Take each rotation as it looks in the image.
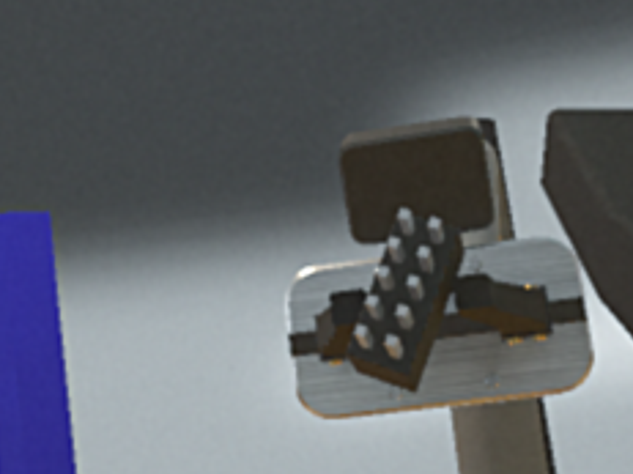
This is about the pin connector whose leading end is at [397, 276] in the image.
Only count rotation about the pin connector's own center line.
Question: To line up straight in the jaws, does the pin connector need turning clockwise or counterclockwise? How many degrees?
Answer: Counterclockwise, 26°
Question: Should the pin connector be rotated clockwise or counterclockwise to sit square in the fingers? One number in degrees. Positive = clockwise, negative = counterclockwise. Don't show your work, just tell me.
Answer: -26
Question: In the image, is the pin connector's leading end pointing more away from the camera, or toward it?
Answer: Toward
